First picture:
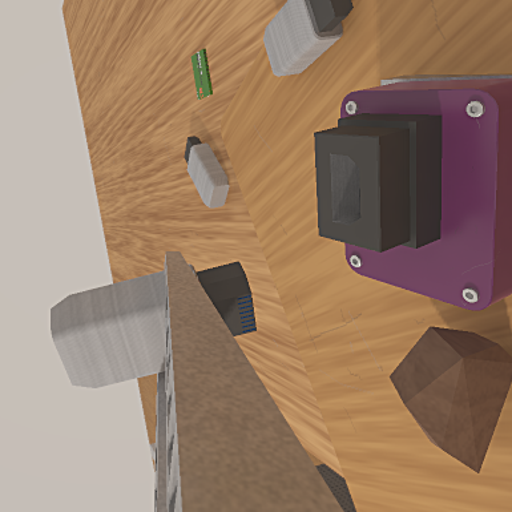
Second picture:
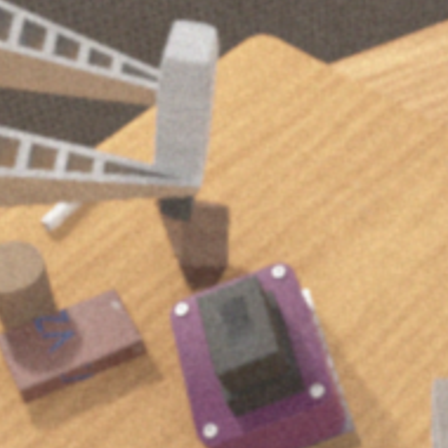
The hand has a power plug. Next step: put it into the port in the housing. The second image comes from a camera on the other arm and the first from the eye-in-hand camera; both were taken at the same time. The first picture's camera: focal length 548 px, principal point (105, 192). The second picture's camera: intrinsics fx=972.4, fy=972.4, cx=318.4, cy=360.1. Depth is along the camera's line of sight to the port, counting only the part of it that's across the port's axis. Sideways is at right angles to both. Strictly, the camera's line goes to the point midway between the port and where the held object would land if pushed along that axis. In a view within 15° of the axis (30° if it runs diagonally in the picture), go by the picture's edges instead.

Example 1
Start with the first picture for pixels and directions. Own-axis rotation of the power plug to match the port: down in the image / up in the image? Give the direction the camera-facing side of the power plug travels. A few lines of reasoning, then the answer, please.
Across its leading end, its midline runs from (243, 288) to (254, 312)
Matched to the port, that would run from (244, 292) to (253, 308)
So it's rolled about 17° down in the image
Answer: up
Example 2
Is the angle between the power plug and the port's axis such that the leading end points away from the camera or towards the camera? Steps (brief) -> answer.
If it were straight, the power plug would be seen about 54° from end-on
It's seen about 81° from end-on
Its tail end leans 81 - 54 = 27° away from the camera, so its leading end points towards the camera
Answer: towards
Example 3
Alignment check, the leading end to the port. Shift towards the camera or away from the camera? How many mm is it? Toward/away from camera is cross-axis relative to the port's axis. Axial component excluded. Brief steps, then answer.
The first picture: leading end at (248, 300), port at (345, 190)
The second picture: leading end at (178, 200), port at (236, 323)
Let g be the gap along the axis, d the offset away from the first picture's camera, and s the offset downward in the first picture
s ≈ 19.9 mm
In the first picture it looks 33.1 mm out along the axis: 0.67 g + 0.74 d - 0.06 s = 33.1
In the second picture it looks 4.0 mm across the axis (right is positive): 0.96 d - 0.27 s = 4.0
Solving: g = 40.4 mm, d = 9.8 mm
Answer: towards, 9.8 mm
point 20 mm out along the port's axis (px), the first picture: (296, 206)
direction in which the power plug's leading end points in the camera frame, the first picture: [0.97, -0.26, -0.04]
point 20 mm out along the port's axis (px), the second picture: (216, 289)
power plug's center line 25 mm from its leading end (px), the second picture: (183, 131)
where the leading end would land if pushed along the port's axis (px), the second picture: (221, 275)
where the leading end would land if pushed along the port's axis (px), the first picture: (349, 260)
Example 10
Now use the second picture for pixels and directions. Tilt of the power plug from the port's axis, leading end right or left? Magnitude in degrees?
left, 28°
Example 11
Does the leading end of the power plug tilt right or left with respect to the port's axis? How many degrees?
left, 28°
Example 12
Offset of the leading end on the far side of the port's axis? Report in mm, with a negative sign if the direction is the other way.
21.8
